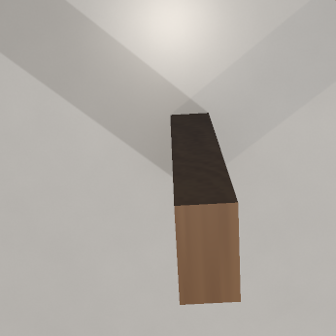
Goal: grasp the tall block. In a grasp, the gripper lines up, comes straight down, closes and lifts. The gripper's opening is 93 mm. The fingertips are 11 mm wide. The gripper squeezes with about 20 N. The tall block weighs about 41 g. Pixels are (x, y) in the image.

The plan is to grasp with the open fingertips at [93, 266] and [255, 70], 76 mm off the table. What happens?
It slips out as the fingers close.
